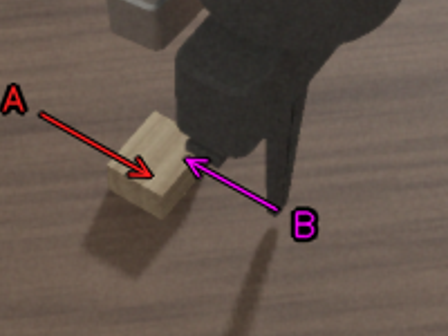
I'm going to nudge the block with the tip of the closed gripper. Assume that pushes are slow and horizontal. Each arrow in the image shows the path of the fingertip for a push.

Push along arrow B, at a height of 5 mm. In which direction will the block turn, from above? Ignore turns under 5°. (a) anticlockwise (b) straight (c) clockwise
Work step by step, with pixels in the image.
The push goes from (276, 209) to (187, 159).
In the image, it goes mostly left.
The center of mass is at (158, 165).
The push's line passes above the center of mass.
Pushing left, above the center of mass, turns it counterclockwise.
Answer: a
